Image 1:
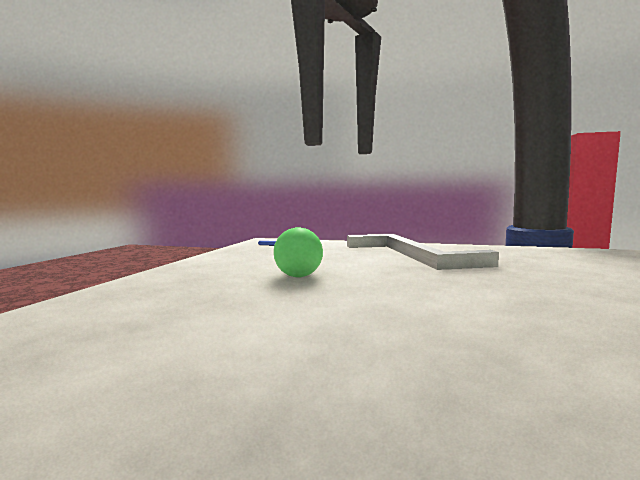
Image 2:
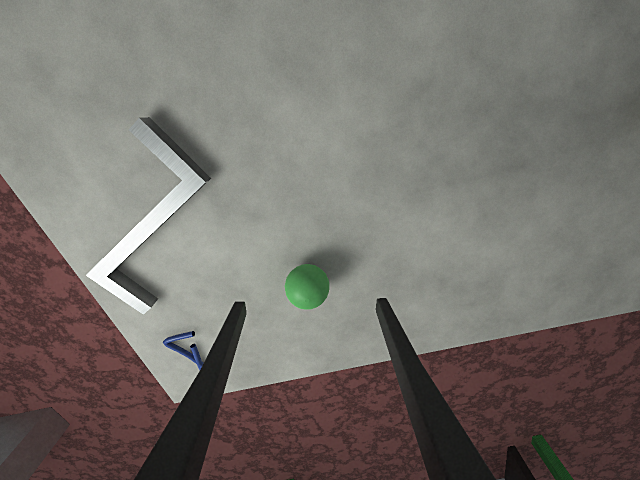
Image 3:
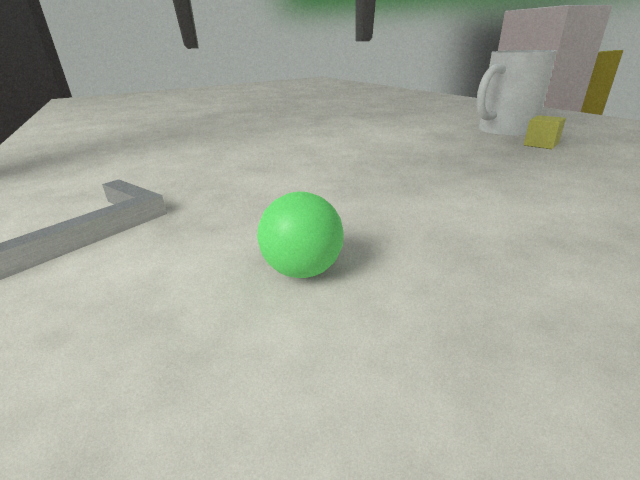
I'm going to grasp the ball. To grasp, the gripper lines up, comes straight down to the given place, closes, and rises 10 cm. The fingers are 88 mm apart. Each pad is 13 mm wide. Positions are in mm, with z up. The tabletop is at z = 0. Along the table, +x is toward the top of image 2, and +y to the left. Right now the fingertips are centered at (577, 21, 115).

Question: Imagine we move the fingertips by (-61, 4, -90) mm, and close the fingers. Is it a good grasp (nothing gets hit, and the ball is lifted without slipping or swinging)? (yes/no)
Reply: yes
